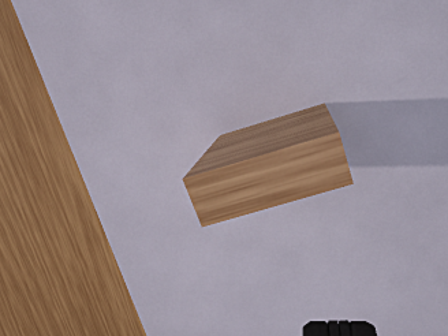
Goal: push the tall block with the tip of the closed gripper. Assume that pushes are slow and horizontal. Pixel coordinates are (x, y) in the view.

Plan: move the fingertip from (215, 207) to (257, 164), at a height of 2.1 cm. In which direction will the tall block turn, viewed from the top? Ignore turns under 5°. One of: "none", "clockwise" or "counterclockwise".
clockwise
